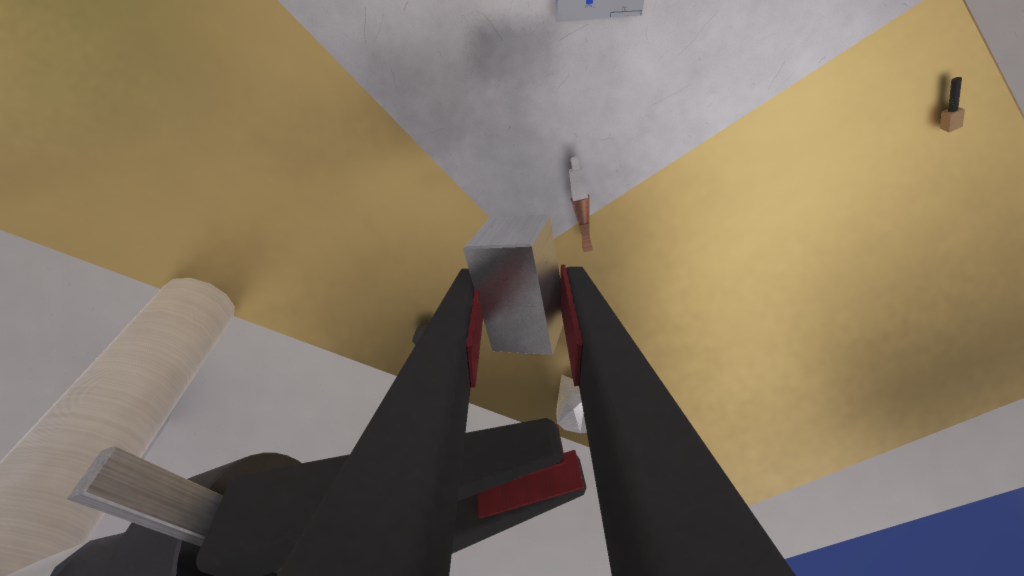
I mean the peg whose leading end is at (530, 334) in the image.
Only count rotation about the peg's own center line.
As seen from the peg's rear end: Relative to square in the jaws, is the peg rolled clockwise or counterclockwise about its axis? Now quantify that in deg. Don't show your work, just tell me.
Clockwise, 18°
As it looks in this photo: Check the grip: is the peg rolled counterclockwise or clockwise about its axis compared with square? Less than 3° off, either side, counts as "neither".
Clockwise
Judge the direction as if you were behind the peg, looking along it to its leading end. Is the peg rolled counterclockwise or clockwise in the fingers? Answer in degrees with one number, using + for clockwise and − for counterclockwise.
+18
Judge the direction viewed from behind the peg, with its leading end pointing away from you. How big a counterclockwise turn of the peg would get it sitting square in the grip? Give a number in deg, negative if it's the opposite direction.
+18
